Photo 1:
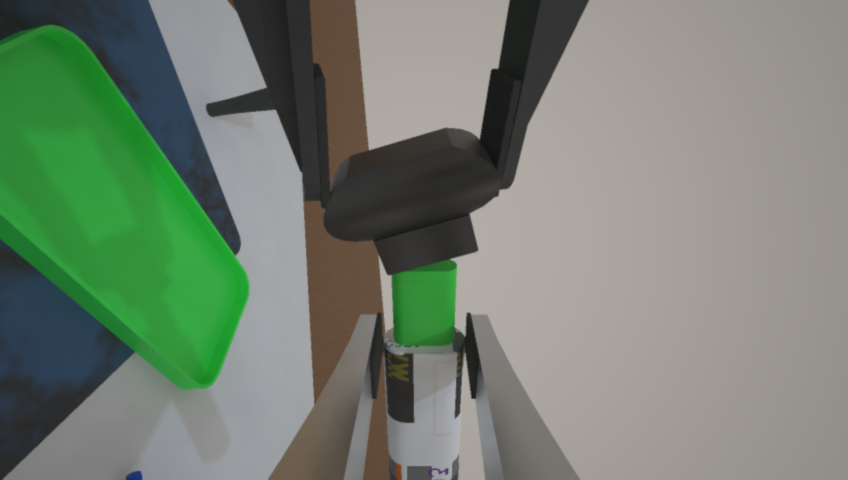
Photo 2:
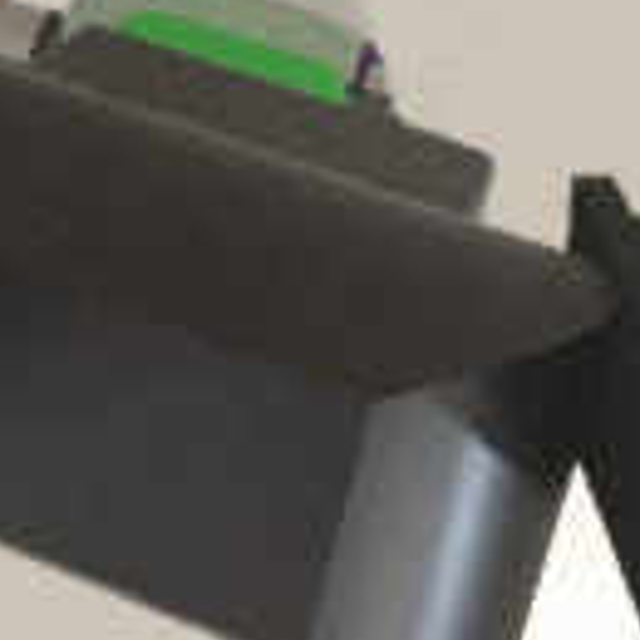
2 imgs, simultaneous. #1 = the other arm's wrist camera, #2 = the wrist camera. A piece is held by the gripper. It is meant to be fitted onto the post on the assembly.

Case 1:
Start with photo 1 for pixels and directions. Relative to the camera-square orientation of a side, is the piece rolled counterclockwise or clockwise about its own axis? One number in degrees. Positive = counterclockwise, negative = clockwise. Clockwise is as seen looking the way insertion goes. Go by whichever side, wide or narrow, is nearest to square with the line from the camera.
-5.1
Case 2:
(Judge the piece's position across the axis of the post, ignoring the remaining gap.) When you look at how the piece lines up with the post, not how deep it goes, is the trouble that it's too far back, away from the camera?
Yes
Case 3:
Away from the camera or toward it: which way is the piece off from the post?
away
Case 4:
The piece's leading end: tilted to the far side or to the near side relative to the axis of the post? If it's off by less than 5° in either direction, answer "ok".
far side
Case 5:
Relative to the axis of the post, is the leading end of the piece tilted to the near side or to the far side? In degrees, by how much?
far side, 8.0°
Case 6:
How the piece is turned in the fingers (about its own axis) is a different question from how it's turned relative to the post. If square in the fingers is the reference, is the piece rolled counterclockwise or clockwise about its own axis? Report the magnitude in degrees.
clockwise, 12.6°
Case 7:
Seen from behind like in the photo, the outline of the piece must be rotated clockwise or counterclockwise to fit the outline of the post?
clockwise
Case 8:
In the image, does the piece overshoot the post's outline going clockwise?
No.
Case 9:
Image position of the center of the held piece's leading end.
(430, 249)
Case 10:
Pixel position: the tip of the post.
(424, 265)
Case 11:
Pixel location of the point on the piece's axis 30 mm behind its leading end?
(401, 161)
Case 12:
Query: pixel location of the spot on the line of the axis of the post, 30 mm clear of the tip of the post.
(424, 170)
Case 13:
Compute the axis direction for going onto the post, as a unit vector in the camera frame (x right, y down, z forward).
[0.00, 0.90, 0.45]
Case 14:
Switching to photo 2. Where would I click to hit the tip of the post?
(221, 187)
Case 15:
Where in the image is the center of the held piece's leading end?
(256, 196)
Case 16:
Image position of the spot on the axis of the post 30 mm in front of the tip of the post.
(217, 365)
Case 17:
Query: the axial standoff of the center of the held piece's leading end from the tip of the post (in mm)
4.6 mm
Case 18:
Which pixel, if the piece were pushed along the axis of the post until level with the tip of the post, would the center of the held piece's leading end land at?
(255, 174)
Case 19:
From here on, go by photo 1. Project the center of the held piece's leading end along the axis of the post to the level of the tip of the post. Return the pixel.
(430, 262)
